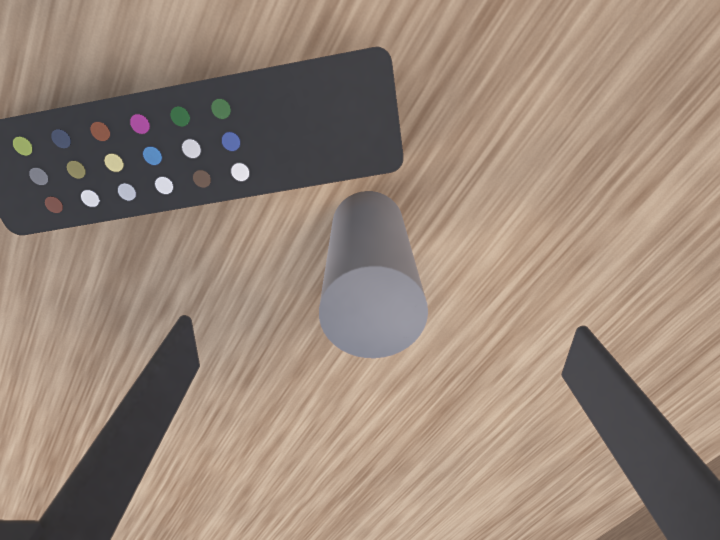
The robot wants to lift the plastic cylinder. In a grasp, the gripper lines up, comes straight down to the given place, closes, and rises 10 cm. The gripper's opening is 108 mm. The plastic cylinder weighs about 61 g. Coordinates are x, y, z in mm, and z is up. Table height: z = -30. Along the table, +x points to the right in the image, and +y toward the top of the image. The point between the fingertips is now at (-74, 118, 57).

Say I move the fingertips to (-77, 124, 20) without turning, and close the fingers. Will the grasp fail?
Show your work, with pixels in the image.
Open fingertips: (221, 265) and (518, 273)
Their height above the table: 50 mm
Way in: clear.
The fingers overlap it by 27 mm from their tips.
Width at the pads: 32 mm
Once gripped, the pads press on it head-on.
Weight: about 61 g
Center of mass: (370, 260), 2 mm horizontally from the middle of where it's gripped
The pads can hold that.
Answer: No.

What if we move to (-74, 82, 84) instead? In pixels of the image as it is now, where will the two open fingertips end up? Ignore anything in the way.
(184, 513) and (583, 520)

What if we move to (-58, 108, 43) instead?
(265, 340) and (590, 348)
